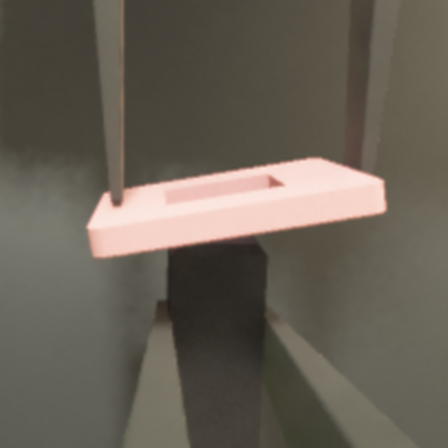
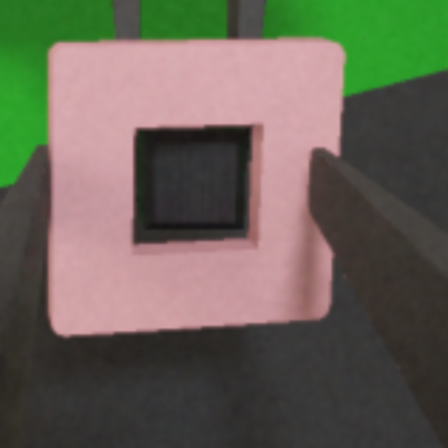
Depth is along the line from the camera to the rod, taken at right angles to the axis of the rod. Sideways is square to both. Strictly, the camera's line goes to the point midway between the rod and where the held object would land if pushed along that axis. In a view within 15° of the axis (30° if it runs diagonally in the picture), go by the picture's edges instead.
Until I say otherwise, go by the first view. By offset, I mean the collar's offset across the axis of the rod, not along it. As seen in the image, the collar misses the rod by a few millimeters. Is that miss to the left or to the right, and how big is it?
To the right, 1.8 mm

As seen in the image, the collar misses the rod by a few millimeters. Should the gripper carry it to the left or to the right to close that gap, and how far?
To the left, 1.8 mm

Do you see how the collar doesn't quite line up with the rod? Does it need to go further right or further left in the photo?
It needs to go further left.

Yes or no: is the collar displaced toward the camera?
Yes

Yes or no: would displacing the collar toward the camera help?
No

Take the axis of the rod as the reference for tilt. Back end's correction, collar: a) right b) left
a

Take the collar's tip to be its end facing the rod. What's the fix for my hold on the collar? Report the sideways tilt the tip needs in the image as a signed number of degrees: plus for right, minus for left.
-9.6°

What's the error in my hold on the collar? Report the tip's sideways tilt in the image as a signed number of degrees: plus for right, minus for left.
9.6°
